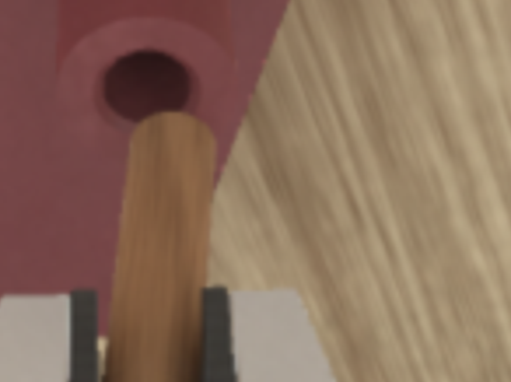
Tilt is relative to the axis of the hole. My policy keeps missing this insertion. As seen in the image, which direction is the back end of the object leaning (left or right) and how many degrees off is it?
Left, 5 degrees

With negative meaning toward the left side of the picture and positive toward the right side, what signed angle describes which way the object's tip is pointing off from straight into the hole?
+5°

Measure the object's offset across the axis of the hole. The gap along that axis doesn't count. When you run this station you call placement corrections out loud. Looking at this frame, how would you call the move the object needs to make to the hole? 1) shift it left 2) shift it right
1

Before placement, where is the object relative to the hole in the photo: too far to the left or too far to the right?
It's too far to the right.

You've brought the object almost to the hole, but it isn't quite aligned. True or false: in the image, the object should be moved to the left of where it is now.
True

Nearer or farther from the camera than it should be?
farther

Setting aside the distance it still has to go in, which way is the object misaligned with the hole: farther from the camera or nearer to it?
Farther
